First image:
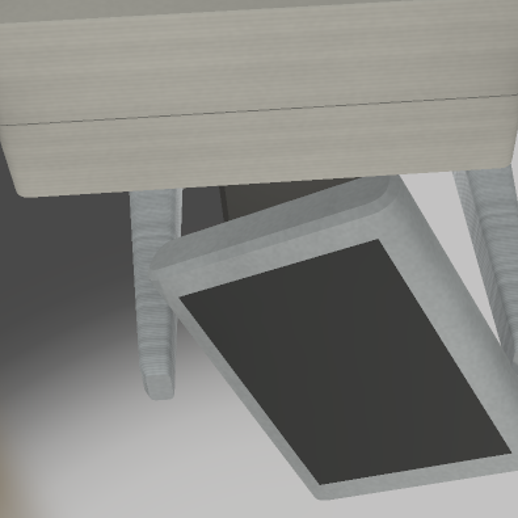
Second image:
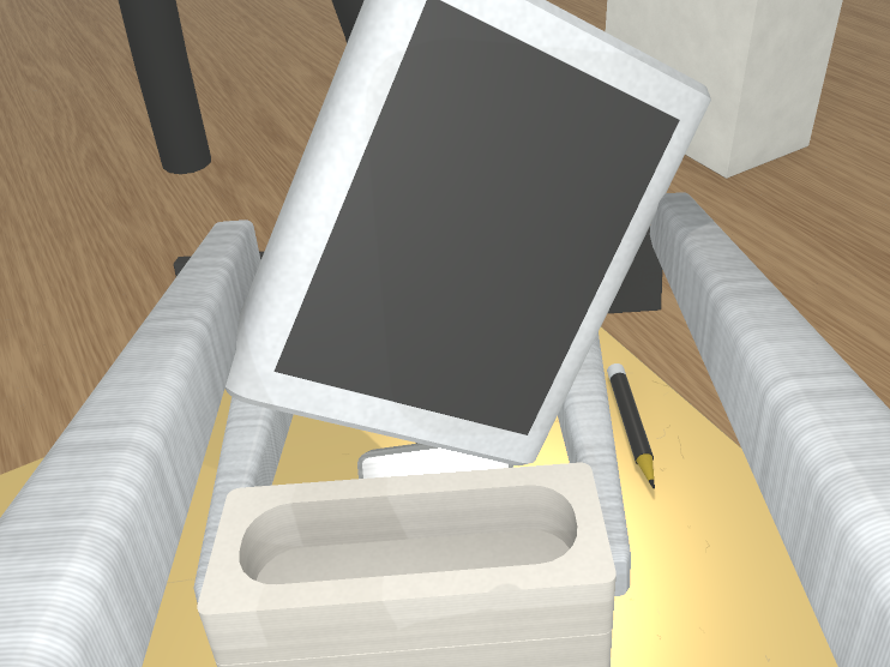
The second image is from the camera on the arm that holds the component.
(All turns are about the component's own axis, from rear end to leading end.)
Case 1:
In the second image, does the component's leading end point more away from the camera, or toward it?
away
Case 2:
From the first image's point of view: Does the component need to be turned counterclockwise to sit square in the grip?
yes
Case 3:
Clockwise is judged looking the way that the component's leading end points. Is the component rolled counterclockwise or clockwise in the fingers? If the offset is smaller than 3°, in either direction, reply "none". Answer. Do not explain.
counterclockwise
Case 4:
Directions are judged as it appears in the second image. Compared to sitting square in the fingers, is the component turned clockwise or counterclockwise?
counterclockwise
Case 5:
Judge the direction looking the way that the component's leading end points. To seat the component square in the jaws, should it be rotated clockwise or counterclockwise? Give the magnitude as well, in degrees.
clockwise, 19°
